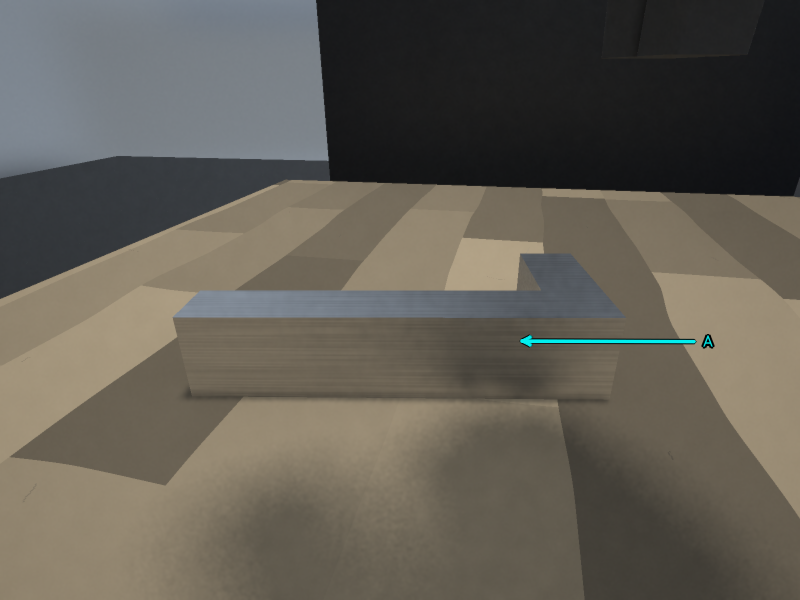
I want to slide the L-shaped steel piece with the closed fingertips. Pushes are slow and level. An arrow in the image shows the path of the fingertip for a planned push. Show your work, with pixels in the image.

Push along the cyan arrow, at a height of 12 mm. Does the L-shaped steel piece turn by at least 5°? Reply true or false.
Center of mass: (434, 334)
Path: (694, 341) to (522, 341)
Looking along the push, its line passes 3 mm right of the center of mass.
That leaves almost no lever to turn it.
Answer: false
